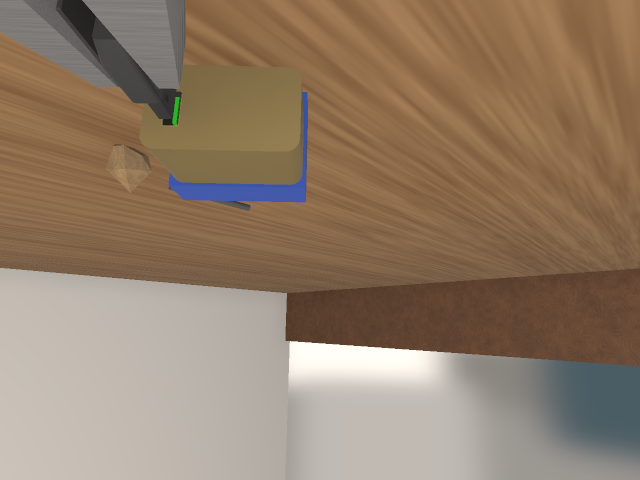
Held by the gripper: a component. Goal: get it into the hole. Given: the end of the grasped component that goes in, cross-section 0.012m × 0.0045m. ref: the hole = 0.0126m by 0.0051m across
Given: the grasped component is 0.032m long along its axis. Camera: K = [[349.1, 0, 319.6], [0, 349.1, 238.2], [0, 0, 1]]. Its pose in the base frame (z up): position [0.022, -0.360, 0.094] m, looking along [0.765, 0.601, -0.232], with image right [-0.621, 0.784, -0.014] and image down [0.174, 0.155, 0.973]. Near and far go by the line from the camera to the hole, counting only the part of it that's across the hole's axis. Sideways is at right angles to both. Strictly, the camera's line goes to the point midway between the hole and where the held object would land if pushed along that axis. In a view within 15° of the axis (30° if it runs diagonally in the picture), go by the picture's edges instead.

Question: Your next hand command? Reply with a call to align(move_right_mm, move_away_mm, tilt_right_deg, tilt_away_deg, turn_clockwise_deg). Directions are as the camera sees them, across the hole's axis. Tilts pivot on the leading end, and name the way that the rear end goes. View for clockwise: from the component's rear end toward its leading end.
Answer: align(0.1, 0.0, 0, 0, 0)

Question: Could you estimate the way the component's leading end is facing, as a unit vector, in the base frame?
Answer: [0.80, 0.61, 0.00]

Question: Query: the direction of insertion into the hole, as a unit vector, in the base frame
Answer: [0.80, 0.60, 0.00]

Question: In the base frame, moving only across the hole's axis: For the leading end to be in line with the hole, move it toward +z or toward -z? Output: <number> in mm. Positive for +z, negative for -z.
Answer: 0
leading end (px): [168, 102]
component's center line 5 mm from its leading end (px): [161, 92]
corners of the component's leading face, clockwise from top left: [163, 85], [177, 86], [173, 119], [158, 119]
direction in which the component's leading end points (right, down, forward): [-0.02, 0.23, 0.97]
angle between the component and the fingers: 0°
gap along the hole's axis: 3 mm
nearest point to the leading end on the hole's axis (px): [168, 102]
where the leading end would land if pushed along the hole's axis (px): [171, 108]
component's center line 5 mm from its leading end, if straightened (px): [161, 92]
